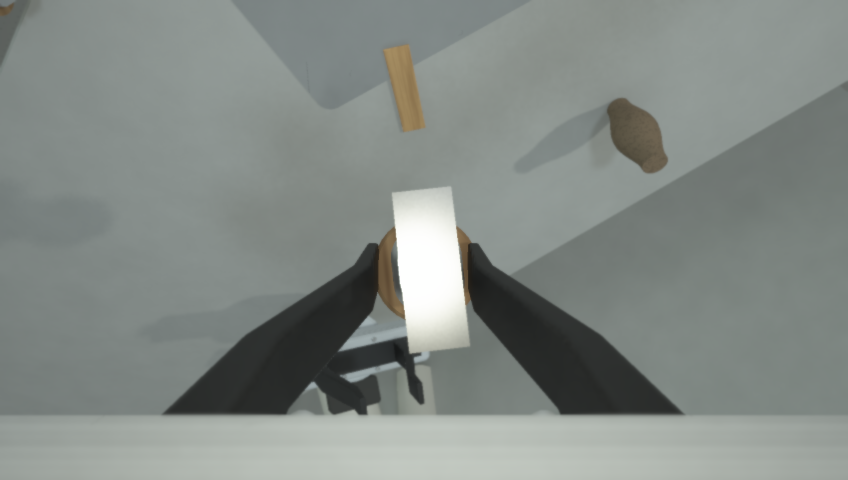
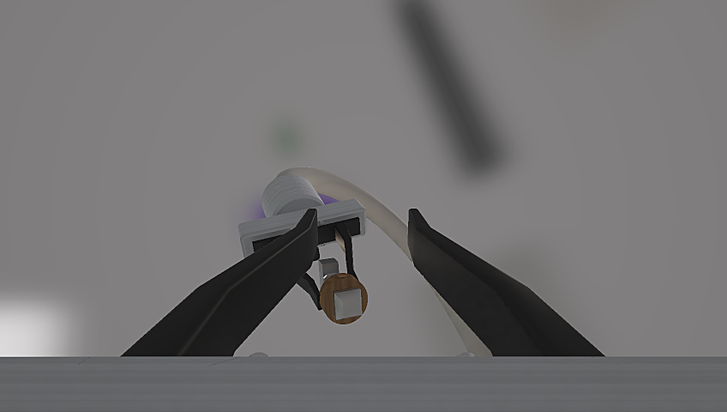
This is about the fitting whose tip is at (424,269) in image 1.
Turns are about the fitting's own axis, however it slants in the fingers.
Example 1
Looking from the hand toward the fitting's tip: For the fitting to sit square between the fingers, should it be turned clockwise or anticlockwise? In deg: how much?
Clockwise, 6°
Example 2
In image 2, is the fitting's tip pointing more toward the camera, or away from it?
Toward
